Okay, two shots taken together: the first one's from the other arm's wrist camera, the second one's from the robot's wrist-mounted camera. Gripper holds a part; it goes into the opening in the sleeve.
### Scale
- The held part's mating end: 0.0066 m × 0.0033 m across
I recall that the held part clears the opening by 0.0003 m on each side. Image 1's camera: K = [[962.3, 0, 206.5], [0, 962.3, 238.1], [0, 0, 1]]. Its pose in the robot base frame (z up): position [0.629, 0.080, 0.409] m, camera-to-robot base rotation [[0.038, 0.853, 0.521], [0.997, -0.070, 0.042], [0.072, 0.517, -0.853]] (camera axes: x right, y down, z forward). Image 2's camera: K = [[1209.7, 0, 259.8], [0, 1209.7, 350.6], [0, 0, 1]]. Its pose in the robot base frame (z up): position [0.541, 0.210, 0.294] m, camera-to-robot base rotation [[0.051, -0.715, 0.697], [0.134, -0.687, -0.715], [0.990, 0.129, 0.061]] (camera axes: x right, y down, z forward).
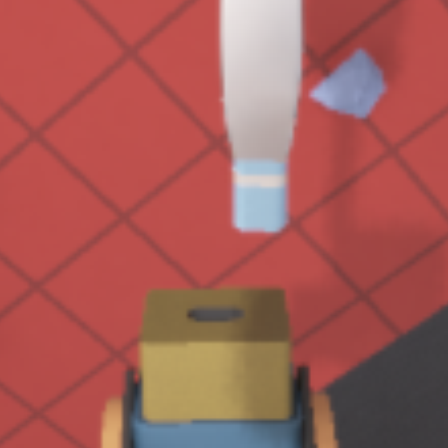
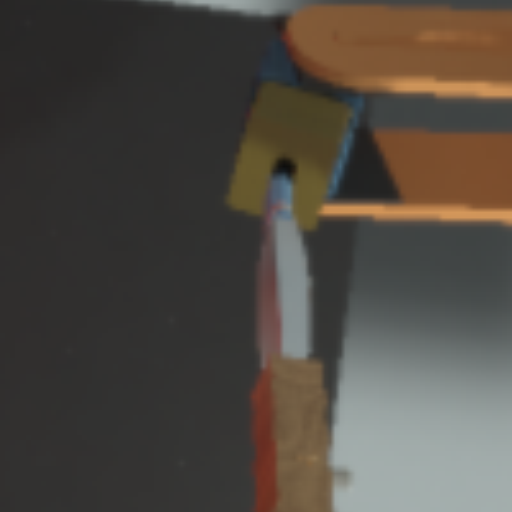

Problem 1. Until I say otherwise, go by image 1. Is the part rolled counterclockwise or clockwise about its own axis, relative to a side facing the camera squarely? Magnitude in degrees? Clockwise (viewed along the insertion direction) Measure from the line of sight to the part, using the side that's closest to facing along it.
Unclear from this view: somewhere between 7 degrees clockwise and 30 degrees counterclockwise. A closer look or another angle would help.
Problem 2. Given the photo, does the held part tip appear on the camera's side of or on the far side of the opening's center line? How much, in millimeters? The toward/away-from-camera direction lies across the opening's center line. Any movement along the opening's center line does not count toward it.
0.1 mm to the camera's side
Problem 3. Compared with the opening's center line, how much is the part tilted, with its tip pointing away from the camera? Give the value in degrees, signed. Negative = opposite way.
13
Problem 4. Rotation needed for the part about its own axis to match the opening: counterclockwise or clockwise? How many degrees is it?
Unclear from this view: probably between 4 degrees clockwise and 26 degrees counterclockwise. I'd look again from closer, or from another side.
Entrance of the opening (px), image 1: x=215, y=313
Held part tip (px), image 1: x=259, y=223
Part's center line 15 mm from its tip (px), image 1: x=260, y=119
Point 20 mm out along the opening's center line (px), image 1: x=212, y=169
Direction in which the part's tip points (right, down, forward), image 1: [0.02, 0.81, 0.58]
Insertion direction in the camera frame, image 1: [0.02, 0.92, 0.38]
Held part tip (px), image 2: x=276, y=191
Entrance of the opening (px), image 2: x=282, y=175
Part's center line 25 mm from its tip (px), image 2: x=282, y=302
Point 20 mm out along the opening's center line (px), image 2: x=258, y=247
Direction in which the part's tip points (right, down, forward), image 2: [-0.02, -0.72, 0.70]
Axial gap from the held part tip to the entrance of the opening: 12.7 mm
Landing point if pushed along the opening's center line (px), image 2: x=291, y=147
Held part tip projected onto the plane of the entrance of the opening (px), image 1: x=259, y=313
